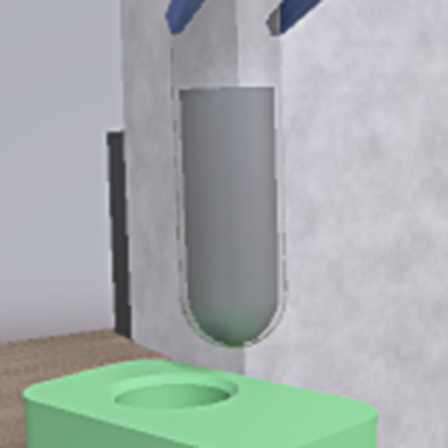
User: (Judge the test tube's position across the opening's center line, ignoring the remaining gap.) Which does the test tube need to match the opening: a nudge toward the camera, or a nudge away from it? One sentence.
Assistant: It needs a nudge toward the camera.

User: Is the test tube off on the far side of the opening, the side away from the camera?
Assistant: Yes

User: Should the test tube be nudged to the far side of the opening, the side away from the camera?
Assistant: No

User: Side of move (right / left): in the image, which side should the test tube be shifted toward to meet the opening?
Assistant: Left

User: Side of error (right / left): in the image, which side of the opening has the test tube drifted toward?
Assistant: Right
